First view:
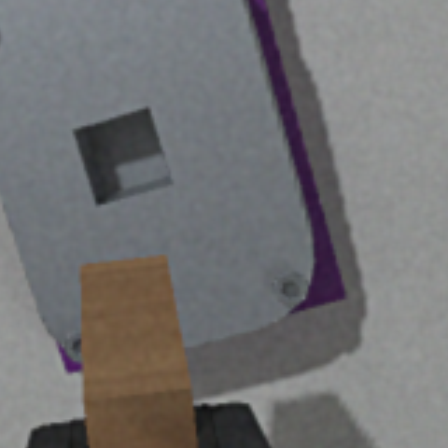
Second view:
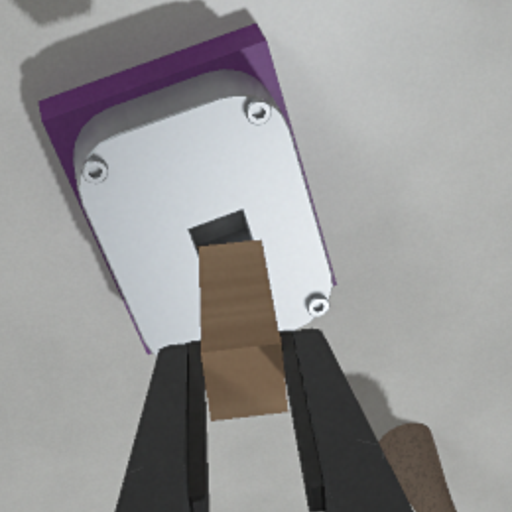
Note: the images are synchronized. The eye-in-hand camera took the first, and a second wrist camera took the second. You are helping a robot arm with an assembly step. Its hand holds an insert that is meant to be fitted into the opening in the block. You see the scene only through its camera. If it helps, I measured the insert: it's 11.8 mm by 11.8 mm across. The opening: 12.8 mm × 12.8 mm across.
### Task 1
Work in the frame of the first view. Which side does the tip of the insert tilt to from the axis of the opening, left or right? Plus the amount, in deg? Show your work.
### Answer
Tip at [128, 299]
30 mm back along its center line: [138, 396]
If it were straight, that would be at [96, 359]
The difference has a component of 40.2 px right
At about 8.51 px/mm, that's 40.2 / 8.51 = 4.7 mm
Its rear end leans asin(4.7 / 30) = 9° that way, so its tip points left
Answer: 9° left
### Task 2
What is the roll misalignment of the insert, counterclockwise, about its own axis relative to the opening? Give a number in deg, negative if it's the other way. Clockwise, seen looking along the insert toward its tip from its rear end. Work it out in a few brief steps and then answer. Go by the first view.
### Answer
Across its tip, its midline runs from [85, 304] to [170, 294]
Matched to the opening, that would run from [87, 312] to [168, 286]
So it's rolled about 12° clockwise
Answer: -12
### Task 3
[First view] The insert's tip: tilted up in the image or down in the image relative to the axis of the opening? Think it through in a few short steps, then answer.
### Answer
Tip at [128, 299]
30 mm back along its center line: [138, 396]
If it were straight, that would be at [96, 359]
The difference has a component of 37.7 px down in the image
At about 8.21 px/mm, that's 37.7 / 8.21 = 4.6 mm
Its rear end leans asin(4.6 / 30) = 9° that way, so its tip points up in the image
Answer: Up
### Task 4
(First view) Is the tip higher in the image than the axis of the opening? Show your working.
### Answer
Tip at [128, 299], opening at [122, 157]
Gap along the axis ≈ 35.7 mm
Pushed straight in, it lands at [154, 248]
Its miss has a component of 90.5 px down in the image
Scale that way ≈ 6.12 px/mm
Offset = 90.5 / 6.12 = 14.8 mm
Answer: No
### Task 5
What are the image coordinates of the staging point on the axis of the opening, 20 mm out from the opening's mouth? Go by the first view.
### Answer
[105, 175]
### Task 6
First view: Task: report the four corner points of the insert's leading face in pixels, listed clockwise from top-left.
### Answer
[80, 264], [166, 254], [174, 333], [90, 343]
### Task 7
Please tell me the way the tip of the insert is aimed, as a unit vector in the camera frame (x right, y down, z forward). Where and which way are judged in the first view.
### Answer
[-0.07, -0.40, 0.91]
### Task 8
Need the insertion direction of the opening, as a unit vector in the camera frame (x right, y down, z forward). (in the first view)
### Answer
[0.09, -0.26, 0.96]
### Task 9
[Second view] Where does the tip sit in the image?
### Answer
[233, 272]
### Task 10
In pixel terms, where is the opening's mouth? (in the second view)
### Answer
[223, 242]
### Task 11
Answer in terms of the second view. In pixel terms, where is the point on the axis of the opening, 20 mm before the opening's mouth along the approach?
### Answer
[242, 290]
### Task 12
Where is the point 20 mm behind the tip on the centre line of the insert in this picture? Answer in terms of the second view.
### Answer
[238, 319]
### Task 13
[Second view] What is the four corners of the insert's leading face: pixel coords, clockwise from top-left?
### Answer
[198, 246], [262, 239], [268, 297], [206, 304]
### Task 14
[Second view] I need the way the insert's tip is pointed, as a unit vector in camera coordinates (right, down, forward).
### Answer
[-0.07, -0.40, 0.91]
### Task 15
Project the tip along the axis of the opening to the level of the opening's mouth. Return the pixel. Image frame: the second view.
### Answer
[200, 185]
